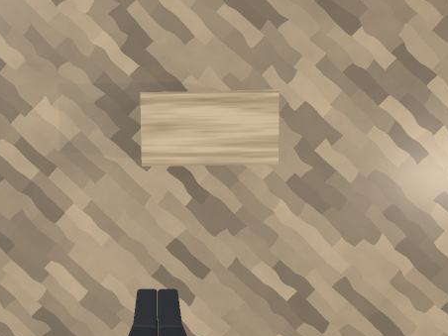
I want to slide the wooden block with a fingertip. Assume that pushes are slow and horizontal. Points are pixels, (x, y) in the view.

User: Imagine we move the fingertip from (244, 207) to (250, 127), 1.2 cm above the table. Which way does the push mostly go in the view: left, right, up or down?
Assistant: up

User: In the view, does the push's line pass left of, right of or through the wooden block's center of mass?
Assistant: Right of it

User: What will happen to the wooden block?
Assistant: It slides, and turns counterclockwise by about 30° (seen from above).
